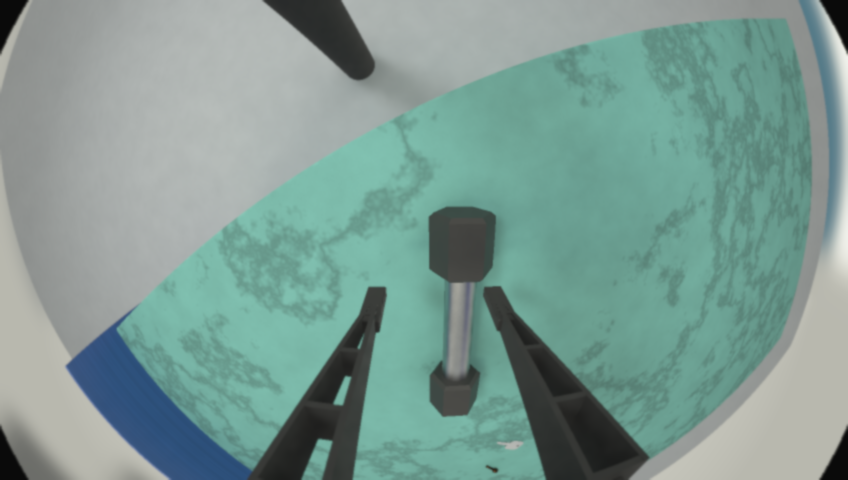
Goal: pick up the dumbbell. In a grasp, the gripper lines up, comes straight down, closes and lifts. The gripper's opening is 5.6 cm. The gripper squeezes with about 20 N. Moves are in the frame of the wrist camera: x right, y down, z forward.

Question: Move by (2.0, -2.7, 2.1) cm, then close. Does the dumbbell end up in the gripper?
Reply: No

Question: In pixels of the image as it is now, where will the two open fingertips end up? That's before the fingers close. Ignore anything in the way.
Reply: (421, 243) and (506, 244)

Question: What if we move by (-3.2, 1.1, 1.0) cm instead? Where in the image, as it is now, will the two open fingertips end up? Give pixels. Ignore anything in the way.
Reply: (339, 305) and (428, 307)
